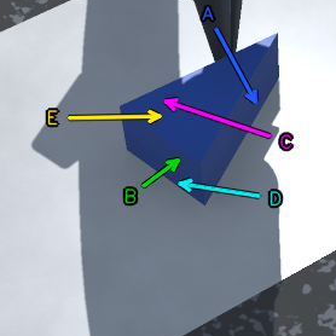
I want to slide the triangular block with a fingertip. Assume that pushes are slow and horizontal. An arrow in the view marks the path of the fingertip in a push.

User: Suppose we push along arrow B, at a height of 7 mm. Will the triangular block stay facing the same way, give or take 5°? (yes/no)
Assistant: yes
